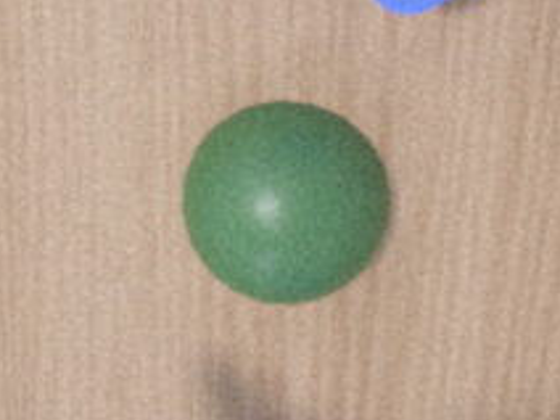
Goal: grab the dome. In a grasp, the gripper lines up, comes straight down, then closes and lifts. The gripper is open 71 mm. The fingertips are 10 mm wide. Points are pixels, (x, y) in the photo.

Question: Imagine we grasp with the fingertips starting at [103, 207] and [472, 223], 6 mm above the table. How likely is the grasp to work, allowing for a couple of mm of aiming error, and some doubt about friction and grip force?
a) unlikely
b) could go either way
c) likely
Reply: c
